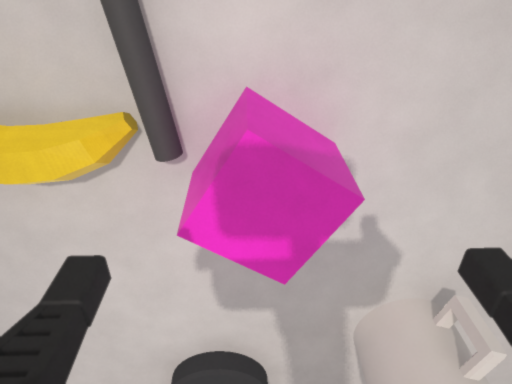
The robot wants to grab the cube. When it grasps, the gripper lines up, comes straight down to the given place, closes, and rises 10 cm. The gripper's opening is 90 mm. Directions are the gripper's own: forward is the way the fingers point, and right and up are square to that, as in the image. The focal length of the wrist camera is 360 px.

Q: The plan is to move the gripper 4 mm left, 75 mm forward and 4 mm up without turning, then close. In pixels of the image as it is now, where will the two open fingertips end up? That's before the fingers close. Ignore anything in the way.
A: (154, 135) and (365, 133)

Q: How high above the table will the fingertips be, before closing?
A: 54 mm

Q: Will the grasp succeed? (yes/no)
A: no

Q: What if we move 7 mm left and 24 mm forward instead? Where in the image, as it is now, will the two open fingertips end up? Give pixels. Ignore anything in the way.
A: (111, 213) and (400, 208)

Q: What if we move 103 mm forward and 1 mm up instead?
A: (174, 119) and (355, 117)

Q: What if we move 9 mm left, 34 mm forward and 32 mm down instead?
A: (130, 267) and (366, 262)

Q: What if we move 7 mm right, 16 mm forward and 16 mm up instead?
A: (141, 180) and (473, 175)

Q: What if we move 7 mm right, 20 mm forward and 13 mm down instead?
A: (160, 252) and (438, 247)

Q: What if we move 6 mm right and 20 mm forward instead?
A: (149, 219) and (444, 214)

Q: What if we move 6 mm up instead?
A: (104, 249) and (467, 242)
